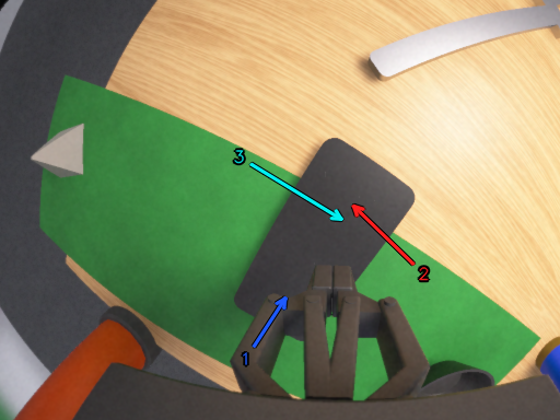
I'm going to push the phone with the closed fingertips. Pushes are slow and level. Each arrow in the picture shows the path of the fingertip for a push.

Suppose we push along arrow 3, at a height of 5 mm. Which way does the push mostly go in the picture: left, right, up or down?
right

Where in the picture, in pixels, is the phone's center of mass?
(315, 252)

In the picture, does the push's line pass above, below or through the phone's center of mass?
Above it

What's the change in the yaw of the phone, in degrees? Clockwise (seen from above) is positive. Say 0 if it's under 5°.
28
